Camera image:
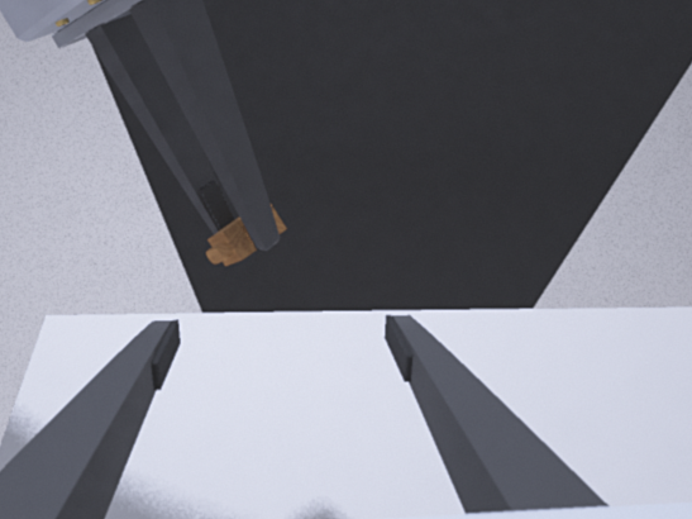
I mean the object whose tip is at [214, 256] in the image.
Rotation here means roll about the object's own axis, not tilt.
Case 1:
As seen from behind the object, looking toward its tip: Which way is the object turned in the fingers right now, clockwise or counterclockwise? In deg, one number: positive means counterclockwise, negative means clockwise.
-19

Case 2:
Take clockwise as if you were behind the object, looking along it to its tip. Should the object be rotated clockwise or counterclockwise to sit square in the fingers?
Counterclockwise
